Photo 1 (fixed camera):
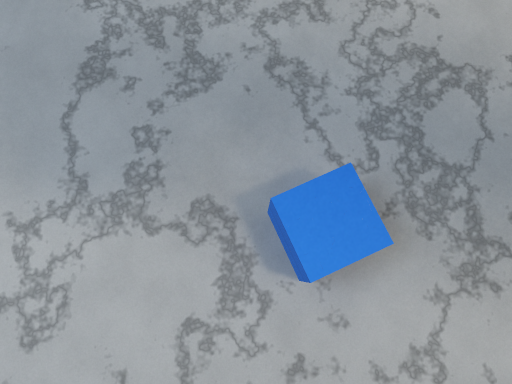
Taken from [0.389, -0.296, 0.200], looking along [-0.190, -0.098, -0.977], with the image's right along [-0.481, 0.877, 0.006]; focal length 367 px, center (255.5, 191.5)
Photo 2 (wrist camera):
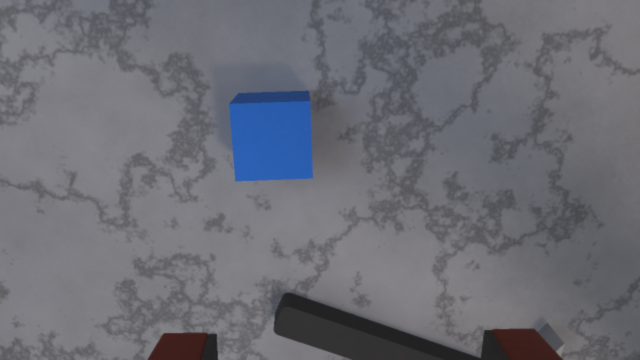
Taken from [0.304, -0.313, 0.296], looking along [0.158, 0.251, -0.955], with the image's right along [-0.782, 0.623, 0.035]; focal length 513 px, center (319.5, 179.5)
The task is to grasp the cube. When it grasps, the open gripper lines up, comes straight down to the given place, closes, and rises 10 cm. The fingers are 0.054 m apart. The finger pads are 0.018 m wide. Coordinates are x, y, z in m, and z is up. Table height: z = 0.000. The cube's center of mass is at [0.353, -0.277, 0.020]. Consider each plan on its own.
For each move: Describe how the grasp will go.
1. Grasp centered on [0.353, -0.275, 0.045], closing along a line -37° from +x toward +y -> The fingers miss it, and close on air.
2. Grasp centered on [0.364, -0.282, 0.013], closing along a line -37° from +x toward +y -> A finger hits the cube on the way in.
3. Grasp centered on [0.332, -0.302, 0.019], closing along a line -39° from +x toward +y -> The fingers miss it, and close on air.
